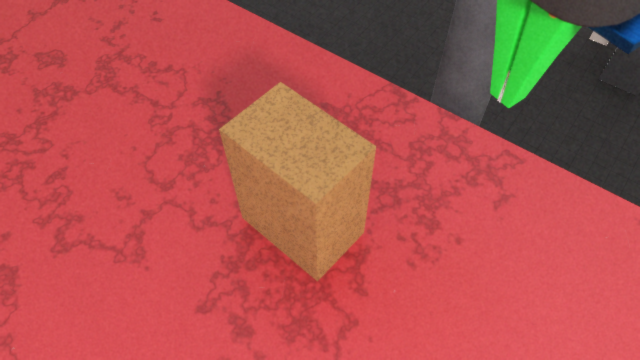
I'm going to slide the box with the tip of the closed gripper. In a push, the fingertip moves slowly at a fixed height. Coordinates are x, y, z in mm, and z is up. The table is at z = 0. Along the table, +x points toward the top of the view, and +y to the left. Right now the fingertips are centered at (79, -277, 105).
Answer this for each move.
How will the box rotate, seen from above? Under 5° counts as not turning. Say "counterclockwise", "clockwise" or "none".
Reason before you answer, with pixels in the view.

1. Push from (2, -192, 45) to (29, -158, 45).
Center of mass: (300, 187)
Path: (356, 264) to (300, 224)
Looking along the push, its line passes 19 mm left of the center of mass.
Pushing on the left turns it clockwise.
Answer: clockwise
